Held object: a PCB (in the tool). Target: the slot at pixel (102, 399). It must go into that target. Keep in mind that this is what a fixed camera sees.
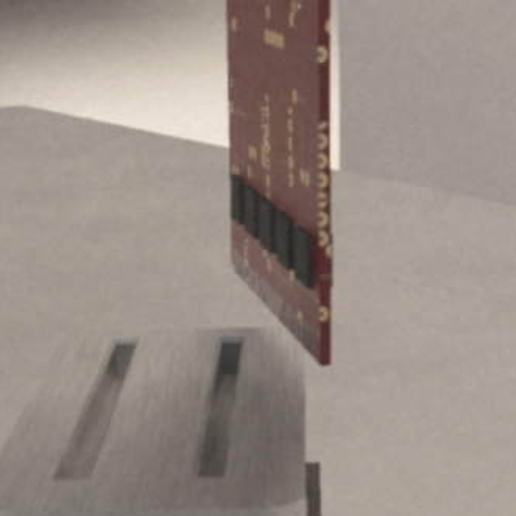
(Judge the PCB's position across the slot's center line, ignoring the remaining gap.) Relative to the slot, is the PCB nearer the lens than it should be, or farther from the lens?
Farther

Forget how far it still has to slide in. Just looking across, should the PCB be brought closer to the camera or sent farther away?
closer

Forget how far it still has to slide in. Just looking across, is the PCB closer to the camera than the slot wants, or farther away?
farther away

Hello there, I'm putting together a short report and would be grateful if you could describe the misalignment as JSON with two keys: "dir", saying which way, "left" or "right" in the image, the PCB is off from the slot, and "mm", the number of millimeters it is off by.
{"dir": "right", "mm": 26}

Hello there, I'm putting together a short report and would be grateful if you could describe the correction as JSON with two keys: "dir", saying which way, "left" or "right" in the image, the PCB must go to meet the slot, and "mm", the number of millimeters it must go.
{"dir": "left", "mm": 26}

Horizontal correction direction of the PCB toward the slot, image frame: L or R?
L
